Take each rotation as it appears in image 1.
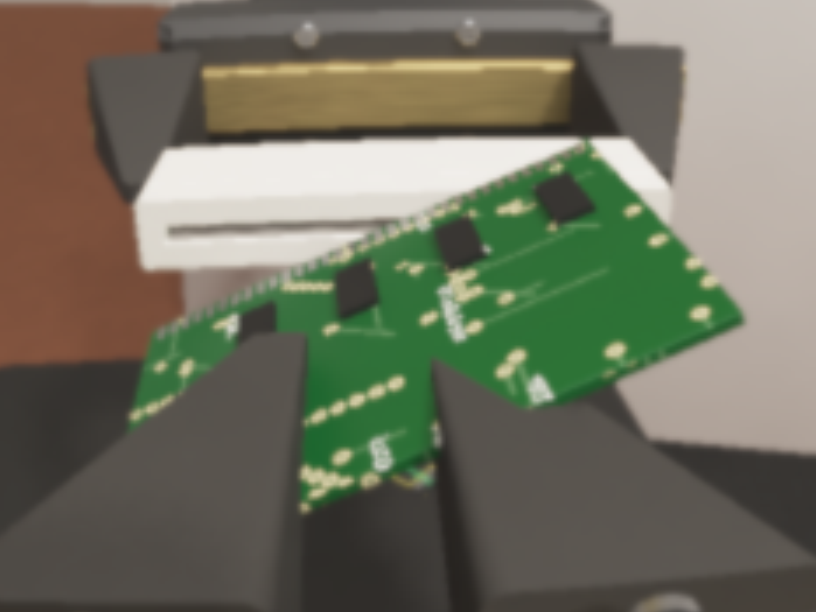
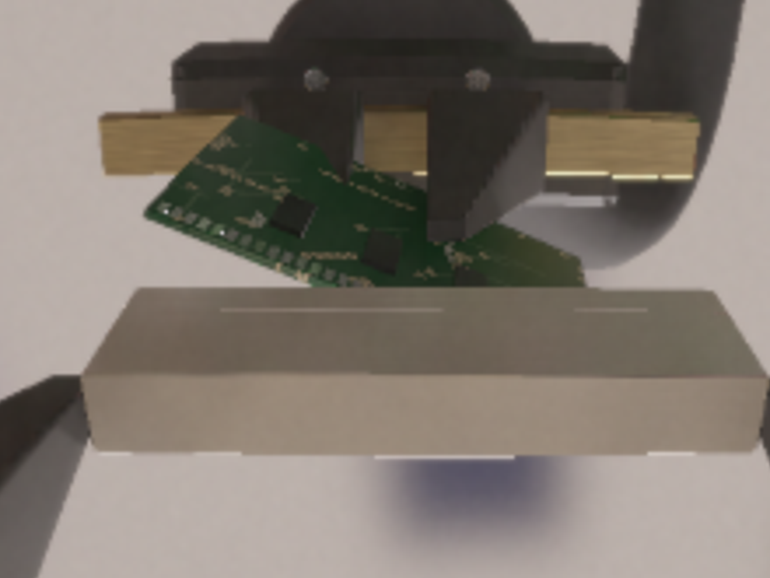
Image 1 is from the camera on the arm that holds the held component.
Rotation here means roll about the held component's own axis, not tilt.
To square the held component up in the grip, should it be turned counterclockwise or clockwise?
clockwise
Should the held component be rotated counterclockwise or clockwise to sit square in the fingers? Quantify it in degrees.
clockwise, 23°
